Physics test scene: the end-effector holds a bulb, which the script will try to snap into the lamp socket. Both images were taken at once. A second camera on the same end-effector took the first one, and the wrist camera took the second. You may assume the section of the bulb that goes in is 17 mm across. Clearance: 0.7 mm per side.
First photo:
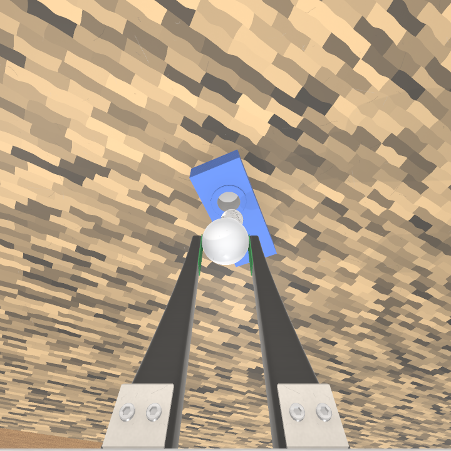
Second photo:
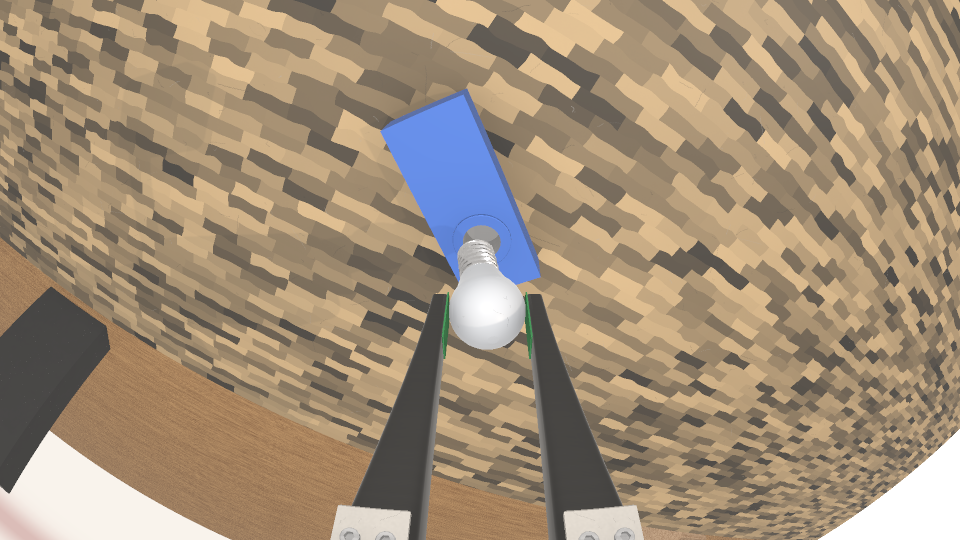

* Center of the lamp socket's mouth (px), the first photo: x=228, y=202
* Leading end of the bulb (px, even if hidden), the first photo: x=232, y=218
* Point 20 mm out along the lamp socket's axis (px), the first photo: x=230, y=215
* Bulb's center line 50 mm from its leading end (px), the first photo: x=221, y=253
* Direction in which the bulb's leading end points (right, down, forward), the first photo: [0.15, -0.42, 0.90]
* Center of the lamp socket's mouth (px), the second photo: x=481, y=242
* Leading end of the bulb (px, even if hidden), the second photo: x=475, y=253
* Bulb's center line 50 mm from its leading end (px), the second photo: x=493, y=339
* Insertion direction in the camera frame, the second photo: [0.04, -0.55, 0.84]
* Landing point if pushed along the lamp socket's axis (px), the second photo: x=477, y=234
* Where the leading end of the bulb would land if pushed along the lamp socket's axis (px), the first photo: x=231, y=206

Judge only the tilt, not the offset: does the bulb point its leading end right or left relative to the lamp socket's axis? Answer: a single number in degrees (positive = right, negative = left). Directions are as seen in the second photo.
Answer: -11

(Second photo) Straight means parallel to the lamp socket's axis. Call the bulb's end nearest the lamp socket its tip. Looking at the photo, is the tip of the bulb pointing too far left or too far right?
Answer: It's pointing too far left.

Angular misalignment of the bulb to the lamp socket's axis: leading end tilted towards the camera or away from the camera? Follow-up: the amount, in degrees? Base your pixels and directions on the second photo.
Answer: Towards, 7°

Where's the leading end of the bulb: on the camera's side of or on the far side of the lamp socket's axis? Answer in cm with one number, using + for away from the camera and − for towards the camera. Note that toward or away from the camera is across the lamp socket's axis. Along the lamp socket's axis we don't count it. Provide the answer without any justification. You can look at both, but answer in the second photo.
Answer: -0.4

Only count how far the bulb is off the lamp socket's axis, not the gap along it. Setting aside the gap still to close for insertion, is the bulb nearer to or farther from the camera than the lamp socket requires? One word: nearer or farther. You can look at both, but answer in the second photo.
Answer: nearer

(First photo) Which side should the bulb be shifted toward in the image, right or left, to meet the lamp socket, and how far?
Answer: Left, 1 mm

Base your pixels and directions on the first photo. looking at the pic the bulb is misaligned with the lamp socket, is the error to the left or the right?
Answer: to the right
